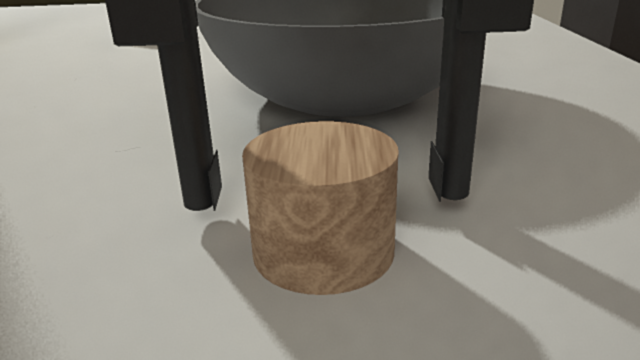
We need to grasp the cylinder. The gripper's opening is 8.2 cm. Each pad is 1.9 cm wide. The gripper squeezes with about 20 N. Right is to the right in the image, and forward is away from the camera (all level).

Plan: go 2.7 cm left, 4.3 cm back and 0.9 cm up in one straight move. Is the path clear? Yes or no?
No
